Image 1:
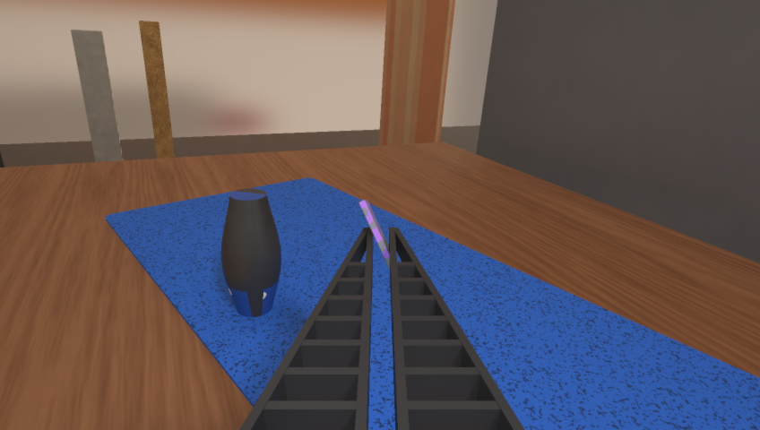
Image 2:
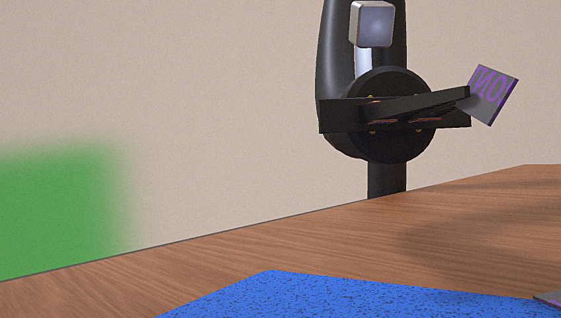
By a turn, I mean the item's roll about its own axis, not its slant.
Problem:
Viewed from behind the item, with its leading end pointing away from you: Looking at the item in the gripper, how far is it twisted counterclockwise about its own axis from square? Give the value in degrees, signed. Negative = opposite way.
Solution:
+25
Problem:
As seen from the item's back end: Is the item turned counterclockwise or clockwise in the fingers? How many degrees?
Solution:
Counterclockwise, 25°
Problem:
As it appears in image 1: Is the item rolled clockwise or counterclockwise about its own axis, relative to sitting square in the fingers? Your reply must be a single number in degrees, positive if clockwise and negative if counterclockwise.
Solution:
-25
